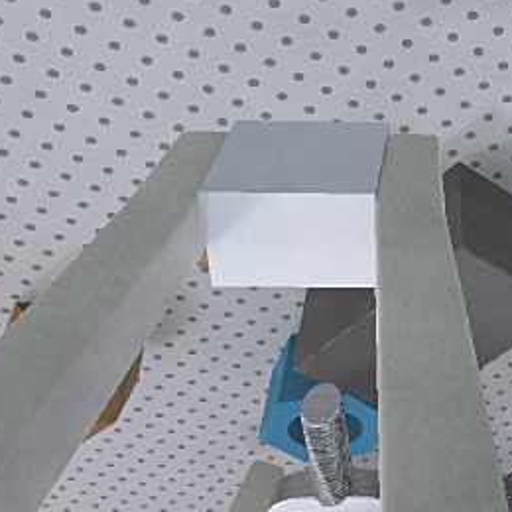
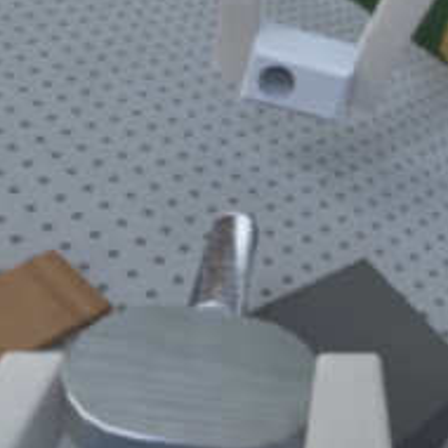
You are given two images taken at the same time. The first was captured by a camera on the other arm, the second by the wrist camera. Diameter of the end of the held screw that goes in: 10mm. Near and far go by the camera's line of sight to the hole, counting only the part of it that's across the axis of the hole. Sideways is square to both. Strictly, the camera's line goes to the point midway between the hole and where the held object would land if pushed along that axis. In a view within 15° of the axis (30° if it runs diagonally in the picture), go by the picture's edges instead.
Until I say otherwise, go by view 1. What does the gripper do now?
Swing the held screw's back end 3° left and 2° to the far side, pivoting on its tip. Move the held screw 0.53 cm left and 0.82 cm to the near side. Then guide it straight in.
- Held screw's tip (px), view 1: (321, 402)
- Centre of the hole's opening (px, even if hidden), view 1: (280, 251)
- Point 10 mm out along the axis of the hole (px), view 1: (284, 290)
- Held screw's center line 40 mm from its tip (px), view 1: (338, 510)
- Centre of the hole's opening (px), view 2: (276, 82)
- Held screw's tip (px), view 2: (235, 230)
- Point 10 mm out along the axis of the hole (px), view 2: (271, 96)
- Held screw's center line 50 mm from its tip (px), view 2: (188, 419)
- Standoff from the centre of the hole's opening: 5.89 cm
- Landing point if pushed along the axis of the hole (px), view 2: (276, 113)
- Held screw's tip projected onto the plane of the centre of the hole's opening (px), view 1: (305, 211)
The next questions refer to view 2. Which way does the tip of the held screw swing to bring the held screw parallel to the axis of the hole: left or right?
Right
